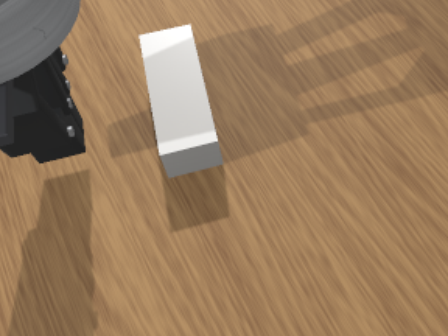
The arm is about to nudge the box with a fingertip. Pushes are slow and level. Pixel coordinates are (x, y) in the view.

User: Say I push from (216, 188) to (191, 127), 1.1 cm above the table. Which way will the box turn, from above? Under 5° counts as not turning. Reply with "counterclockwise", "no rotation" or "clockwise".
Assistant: no rotation
